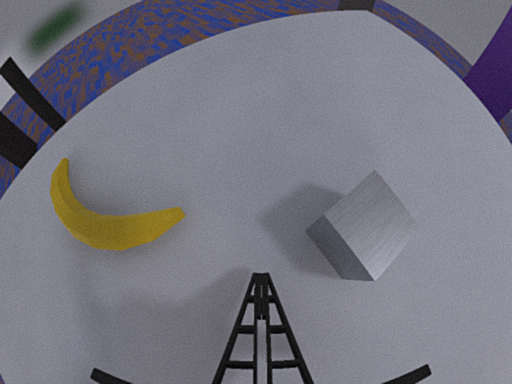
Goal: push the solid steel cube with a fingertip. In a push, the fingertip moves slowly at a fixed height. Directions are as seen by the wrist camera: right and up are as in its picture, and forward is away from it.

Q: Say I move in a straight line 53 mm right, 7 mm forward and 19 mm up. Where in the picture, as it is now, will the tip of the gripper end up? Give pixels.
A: [344, 238]

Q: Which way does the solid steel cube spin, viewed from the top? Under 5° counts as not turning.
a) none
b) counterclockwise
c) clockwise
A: a
